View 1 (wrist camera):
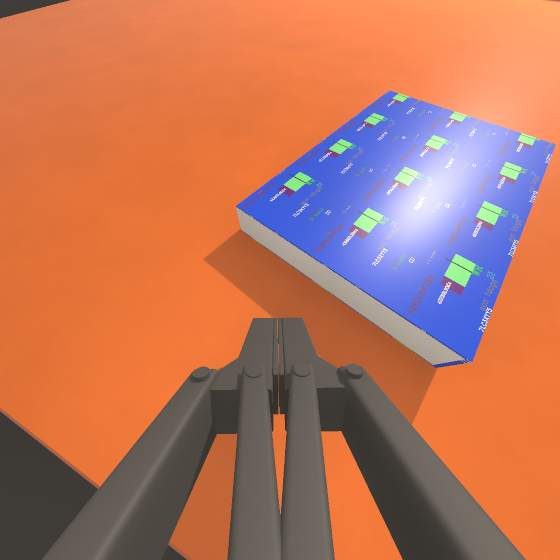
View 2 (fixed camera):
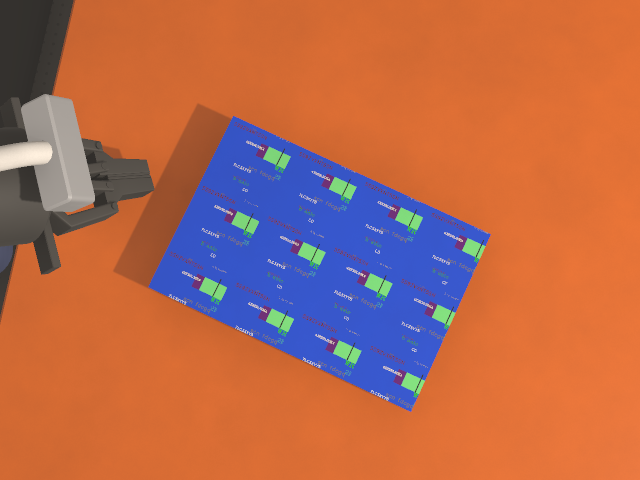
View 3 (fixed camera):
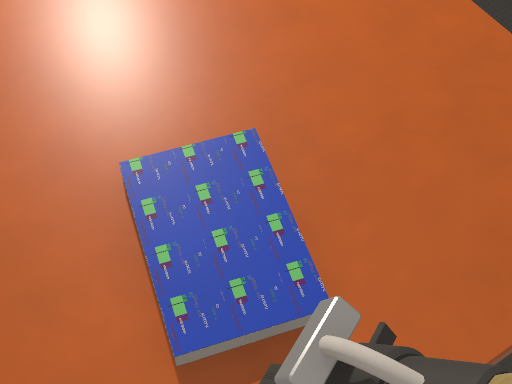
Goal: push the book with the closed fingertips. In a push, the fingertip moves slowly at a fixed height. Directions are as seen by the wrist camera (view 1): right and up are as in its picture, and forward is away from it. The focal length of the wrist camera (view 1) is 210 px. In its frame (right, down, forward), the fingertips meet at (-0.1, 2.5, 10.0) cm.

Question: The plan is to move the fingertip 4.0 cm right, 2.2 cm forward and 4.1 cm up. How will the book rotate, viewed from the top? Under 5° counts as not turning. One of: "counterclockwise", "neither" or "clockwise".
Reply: neither

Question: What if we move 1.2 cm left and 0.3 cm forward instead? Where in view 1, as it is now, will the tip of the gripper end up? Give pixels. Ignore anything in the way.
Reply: (252, 331)

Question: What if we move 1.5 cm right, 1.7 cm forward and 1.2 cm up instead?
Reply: (305, 304)
